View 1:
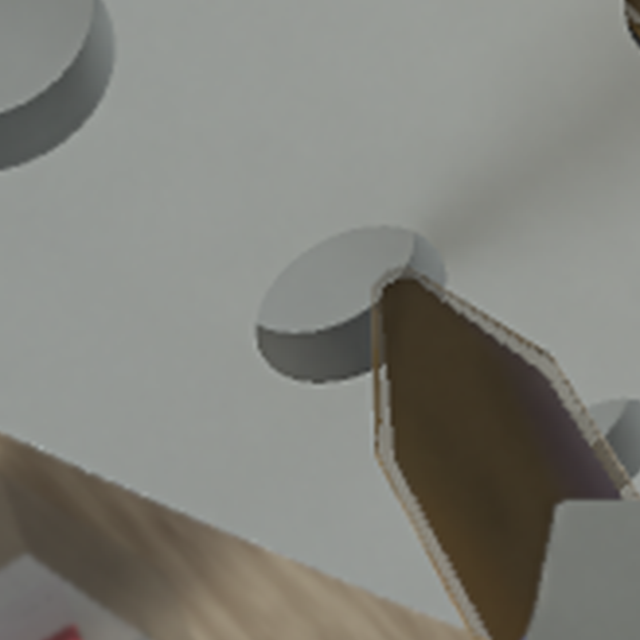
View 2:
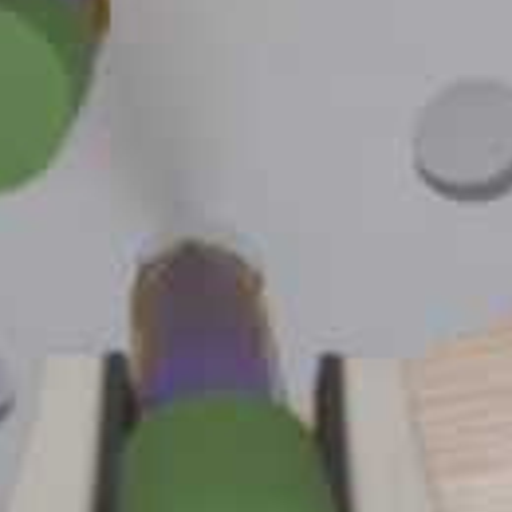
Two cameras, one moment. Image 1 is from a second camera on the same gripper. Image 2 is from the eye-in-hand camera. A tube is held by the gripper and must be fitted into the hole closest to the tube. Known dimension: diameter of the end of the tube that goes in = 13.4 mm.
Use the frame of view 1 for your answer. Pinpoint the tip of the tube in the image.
(394, 283)
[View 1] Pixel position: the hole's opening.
(352, 307)
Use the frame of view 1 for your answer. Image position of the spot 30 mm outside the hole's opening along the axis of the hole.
(549, 638)
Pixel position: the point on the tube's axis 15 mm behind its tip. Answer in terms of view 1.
(488, 449)
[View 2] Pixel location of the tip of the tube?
(189, 250)
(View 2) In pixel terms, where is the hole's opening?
(200, 274)
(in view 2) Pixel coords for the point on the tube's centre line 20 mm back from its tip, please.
(202, 344)
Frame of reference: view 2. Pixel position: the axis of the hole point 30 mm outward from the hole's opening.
(182, 430)
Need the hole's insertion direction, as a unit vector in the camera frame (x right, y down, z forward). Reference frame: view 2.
[0.02, -0.35, 0.94]
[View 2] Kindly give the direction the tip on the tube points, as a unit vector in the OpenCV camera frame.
[-0.10, -0.35, 0.93]
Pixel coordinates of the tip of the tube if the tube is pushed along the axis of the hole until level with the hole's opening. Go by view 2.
(190, 248)
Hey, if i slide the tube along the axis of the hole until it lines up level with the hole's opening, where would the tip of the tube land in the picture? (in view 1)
(391, 278)
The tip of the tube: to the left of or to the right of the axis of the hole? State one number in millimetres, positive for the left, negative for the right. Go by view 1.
-3.4
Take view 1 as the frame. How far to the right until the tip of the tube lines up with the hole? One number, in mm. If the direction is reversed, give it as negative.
-3.4
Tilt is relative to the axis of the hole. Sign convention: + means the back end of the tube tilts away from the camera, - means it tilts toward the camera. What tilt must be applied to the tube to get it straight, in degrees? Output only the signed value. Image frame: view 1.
-7
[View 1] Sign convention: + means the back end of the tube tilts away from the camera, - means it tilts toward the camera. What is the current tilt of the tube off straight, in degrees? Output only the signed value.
+7
